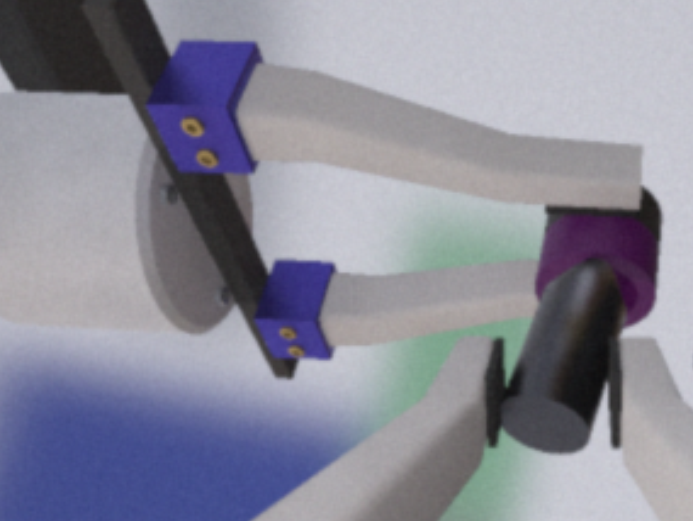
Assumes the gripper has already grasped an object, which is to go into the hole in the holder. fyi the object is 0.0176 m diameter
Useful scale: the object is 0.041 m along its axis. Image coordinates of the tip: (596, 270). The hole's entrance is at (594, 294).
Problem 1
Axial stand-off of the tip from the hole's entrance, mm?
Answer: 2 mm

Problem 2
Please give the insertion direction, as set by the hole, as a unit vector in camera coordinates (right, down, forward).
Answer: [0.13, -0.82, 0.56]

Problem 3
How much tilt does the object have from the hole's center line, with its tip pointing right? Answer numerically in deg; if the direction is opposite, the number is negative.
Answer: 8

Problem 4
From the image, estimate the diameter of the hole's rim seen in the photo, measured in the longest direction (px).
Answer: 86

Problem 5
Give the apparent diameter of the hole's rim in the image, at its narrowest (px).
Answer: 55

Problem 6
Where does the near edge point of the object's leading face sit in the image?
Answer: (598, 258)

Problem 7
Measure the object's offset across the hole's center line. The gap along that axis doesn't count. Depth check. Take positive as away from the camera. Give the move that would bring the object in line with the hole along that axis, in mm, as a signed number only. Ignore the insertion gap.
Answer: +11

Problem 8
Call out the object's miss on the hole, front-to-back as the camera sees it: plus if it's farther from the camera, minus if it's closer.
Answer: -11 mm

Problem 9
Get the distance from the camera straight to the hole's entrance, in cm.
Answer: 19.0 cm

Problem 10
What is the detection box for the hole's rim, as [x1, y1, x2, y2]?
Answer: [552, 265, 638, 320]

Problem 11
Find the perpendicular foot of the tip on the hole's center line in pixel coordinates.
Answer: (593, 302)

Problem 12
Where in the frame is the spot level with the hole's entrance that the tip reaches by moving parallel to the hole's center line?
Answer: (597, 262)

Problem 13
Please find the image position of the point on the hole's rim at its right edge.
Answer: (637, 299)

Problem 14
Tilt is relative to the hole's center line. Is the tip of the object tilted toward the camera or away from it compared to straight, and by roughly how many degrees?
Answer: Away from the camera, 3°

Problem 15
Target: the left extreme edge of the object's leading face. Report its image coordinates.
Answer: (579, 266)

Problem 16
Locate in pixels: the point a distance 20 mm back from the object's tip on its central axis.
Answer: (572, 341)

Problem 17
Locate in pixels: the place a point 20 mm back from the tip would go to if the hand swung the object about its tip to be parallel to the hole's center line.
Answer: (586, 347)
